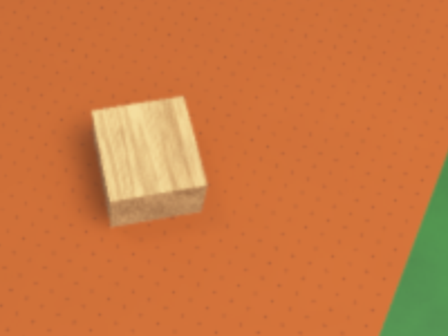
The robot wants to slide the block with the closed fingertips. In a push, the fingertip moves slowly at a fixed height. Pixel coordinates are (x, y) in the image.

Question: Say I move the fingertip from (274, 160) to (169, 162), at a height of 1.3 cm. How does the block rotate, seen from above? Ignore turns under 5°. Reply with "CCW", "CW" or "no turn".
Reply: no turn
